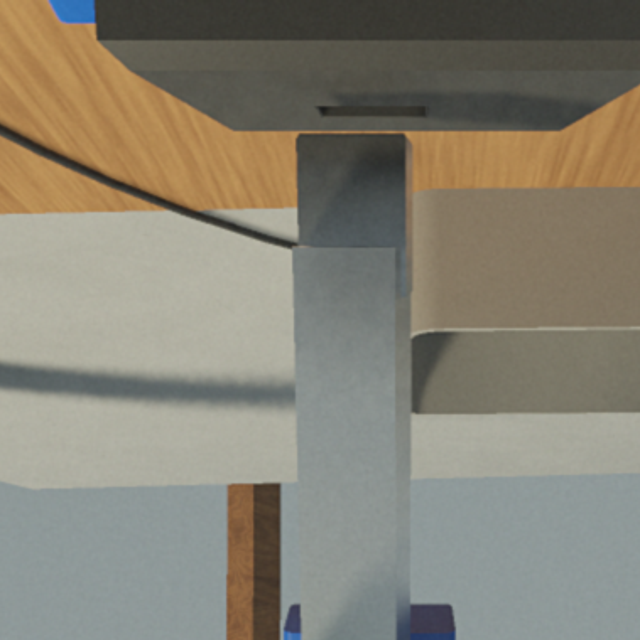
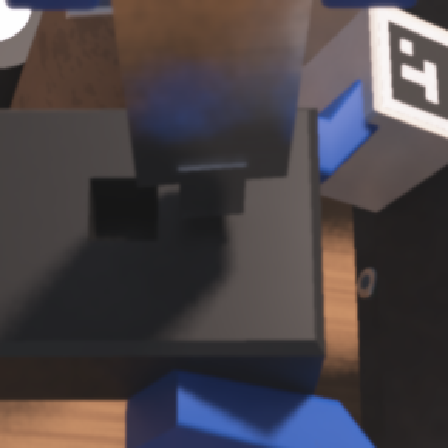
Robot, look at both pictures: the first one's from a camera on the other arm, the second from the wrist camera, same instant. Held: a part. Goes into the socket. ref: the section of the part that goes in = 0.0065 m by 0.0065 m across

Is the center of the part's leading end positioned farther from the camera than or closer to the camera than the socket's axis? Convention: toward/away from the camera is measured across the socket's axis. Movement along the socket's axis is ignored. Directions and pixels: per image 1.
Closer
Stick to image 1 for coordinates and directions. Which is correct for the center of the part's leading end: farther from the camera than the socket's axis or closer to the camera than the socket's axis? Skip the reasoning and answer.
Closer
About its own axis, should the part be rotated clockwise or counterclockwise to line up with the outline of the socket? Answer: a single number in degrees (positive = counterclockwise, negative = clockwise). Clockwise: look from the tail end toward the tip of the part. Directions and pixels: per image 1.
-4.2
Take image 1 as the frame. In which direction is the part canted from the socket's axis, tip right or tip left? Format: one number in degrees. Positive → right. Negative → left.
0.0
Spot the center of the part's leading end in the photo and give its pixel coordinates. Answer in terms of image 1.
[356, 137]
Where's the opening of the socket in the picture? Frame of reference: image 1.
[373, 112]
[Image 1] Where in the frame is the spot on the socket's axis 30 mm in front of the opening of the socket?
[375, 529]
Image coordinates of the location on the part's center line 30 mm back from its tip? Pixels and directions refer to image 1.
[361, 600]
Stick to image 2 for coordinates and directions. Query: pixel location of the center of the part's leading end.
[210, 189]
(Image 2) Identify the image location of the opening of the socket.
[122, 208]
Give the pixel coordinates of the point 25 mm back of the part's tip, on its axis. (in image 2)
[209, 26]
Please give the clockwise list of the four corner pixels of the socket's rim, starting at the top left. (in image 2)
[89, 178], [157, 177], [156, 240], [87, 240]
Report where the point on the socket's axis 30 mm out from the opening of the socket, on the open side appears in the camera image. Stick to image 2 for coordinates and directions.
[88, 12]
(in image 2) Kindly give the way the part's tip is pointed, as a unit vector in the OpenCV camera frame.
[0.01, 0.25, 0.97]
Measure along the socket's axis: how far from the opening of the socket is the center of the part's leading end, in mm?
2.3 mm
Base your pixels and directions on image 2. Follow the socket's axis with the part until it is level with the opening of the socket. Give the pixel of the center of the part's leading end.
[210, 201]
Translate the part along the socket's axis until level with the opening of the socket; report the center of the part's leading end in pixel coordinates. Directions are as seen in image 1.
[356, 96]
